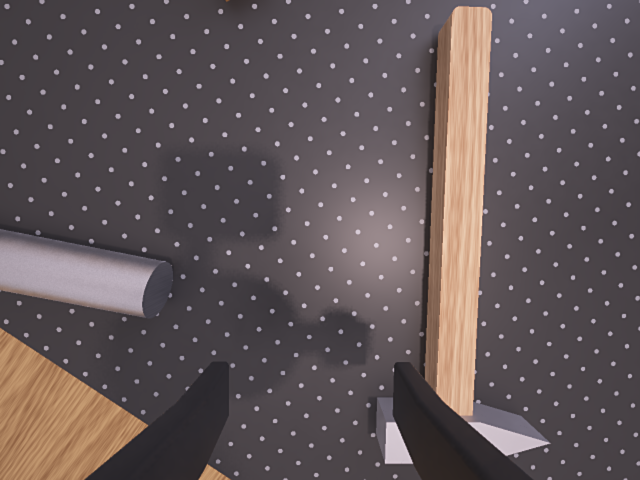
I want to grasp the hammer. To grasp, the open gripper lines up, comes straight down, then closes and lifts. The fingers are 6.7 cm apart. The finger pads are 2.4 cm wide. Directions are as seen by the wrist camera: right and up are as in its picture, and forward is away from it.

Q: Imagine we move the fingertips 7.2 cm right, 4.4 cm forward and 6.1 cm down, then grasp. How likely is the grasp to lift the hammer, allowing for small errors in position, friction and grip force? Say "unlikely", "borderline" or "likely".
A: unlikely

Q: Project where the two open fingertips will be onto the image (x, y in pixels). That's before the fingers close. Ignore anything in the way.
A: (383, 461) and (503, 460)
